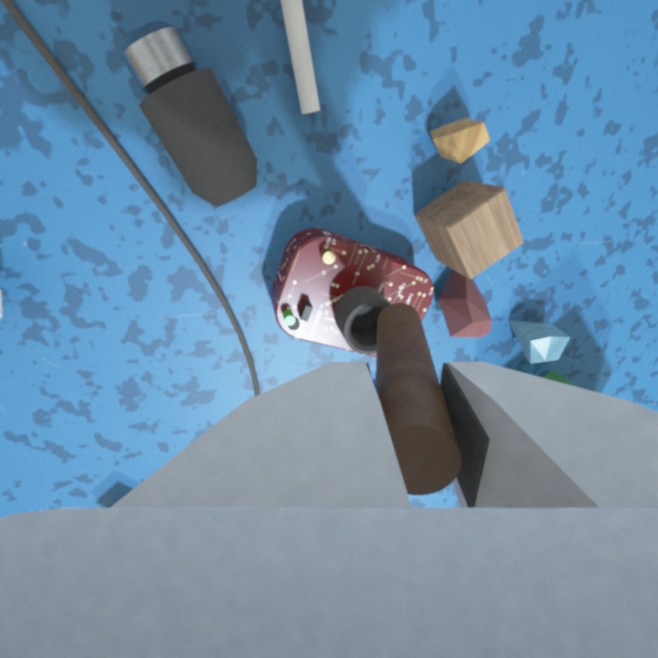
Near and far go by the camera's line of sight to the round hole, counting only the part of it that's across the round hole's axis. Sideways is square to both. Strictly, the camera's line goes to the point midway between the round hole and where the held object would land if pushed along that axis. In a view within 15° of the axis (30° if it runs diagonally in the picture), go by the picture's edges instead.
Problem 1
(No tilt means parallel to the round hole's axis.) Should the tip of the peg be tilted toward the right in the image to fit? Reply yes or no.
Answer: no
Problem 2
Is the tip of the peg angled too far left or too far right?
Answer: Too far right
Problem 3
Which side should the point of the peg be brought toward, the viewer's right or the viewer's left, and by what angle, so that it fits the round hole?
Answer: The viewer's left, 12°
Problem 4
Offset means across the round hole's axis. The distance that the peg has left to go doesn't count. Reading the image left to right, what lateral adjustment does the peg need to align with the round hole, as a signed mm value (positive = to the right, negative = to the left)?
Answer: -8.2 mm
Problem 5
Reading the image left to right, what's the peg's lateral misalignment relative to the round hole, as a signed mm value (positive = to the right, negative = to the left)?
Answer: +8.2 mm
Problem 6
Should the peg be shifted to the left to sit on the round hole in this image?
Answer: Yes
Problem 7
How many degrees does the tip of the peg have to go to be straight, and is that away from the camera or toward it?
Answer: 17°, toward the camera
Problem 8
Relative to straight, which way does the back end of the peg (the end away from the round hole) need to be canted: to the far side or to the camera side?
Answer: Far side
